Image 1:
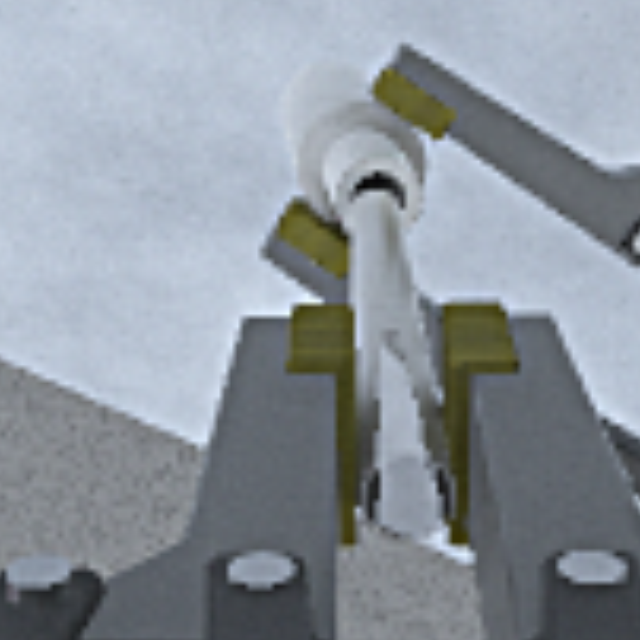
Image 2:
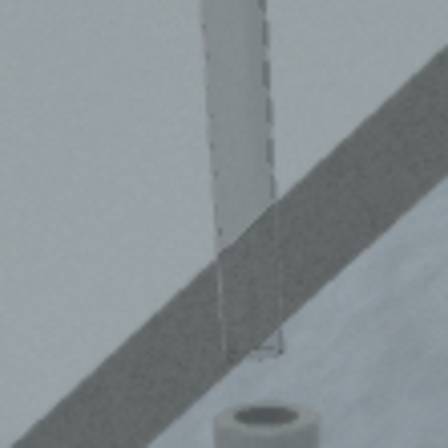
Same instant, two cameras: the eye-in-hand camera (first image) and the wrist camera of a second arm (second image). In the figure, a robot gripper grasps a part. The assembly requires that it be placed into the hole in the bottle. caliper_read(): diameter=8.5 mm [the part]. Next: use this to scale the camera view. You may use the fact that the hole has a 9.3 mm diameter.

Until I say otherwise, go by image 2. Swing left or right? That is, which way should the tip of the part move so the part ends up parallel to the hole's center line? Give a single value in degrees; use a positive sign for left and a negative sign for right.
2
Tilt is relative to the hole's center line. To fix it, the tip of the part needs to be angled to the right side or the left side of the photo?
It needs to be angled to the left side.
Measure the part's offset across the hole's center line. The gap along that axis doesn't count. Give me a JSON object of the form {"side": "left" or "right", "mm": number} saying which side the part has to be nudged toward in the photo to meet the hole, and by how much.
{"side": "right", "mm": 1.6}
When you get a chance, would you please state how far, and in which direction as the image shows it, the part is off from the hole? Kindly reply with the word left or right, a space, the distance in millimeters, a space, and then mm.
left 1.6 mm
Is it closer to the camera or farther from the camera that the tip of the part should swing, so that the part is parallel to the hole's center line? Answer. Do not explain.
Farther
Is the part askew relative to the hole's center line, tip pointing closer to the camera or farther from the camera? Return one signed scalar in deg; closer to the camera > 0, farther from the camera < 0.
3
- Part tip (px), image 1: (375, 213)
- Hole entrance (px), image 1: (378, 199)
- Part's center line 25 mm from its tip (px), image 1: (378, 243)
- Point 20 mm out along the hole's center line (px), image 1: (390, 220)
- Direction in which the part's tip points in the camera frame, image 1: [0.01, -0.17, 0.98]
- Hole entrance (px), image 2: (266, 416)
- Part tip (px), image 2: (253, 354)
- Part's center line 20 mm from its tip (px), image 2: (244, 204)
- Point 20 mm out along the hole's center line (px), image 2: (263, 272)
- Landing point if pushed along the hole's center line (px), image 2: (255, 415)
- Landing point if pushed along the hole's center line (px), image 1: (370, 204)
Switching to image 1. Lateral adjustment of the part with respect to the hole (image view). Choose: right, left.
Right
